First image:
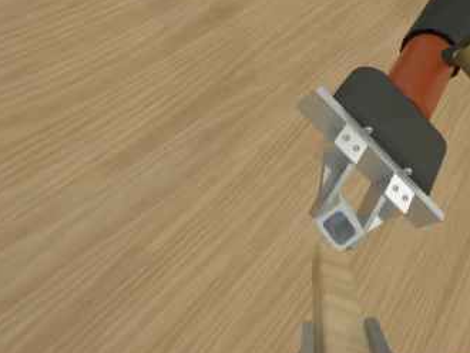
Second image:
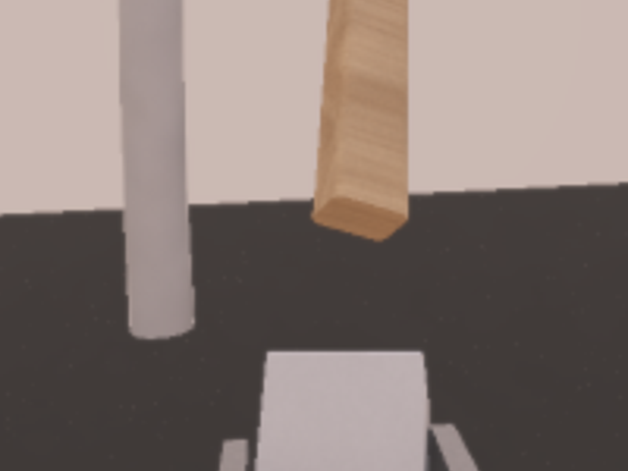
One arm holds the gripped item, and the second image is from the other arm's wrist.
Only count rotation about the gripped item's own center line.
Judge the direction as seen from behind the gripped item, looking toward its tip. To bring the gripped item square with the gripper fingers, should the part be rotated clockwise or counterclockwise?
Counterclockwise

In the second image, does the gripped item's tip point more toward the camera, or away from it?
Toward
